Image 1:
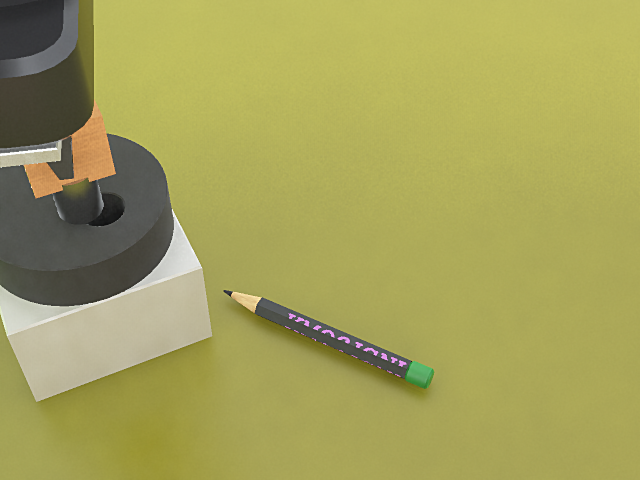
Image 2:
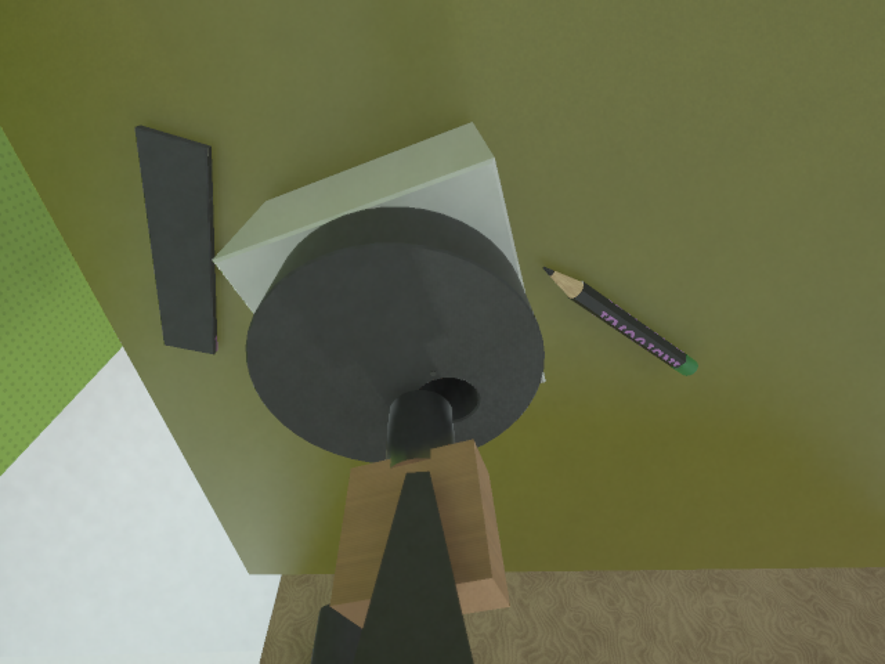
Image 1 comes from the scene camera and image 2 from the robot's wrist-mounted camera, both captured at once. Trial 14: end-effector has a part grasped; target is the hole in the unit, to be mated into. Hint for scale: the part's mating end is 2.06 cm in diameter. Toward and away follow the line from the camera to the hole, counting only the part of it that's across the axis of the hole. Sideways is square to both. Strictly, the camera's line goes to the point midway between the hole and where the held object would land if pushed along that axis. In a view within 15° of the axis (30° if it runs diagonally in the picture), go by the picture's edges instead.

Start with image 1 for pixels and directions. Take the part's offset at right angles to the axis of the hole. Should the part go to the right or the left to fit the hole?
It should go to the right.
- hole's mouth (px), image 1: [101, 208]
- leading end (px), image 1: [81, 208]
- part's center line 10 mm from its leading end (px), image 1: [76, 193]
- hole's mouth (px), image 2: [446, 401]
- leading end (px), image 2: [420, 411]
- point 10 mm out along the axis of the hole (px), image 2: [448, 425]
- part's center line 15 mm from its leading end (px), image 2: [420, 449]
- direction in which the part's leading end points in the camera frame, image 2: [-0.03, -0.61, 0.79]
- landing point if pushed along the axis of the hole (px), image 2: [420, 405]
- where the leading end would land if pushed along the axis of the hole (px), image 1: [82, 212]
